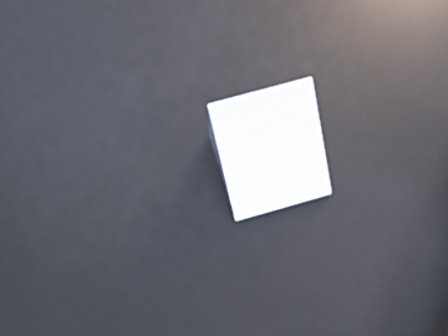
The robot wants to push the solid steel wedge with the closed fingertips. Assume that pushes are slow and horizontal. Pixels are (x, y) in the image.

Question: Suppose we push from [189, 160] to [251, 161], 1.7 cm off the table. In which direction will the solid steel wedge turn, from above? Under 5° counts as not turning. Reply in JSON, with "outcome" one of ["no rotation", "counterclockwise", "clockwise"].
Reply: {"outcome": "counterclockwise"}
